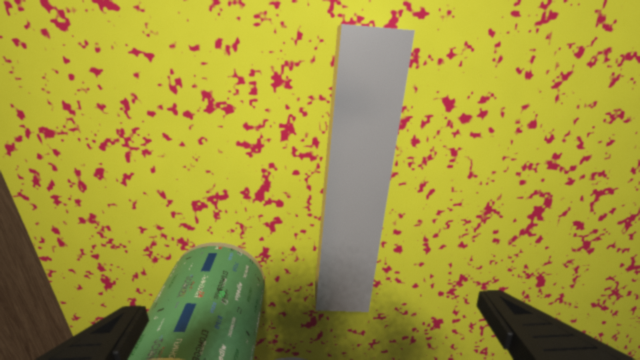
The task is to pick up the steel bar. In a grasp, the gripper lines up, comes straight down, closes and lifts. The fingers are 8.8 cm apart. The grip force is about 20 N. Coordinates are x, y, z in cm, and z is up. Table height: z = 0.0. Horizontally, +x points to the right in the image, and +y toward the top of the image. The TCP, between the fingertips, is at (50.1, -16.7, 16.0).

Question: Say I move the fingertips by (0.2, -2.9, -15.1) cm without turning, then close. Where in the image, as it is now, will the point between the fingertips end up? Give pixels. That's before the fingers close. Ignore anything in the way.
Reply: (312, 185)

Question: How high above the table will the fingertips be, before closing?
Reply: 0.9 cm

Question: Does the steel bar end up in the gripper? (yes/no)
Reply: no

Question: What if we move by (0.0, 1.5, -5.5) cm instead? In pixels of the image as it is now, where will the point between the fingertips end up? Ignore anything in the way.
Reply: (311, 177)

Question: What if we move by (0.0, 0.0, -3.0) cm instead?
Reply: (312, 243)

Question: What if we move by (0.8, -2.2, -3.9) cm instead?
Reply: (332, 277)
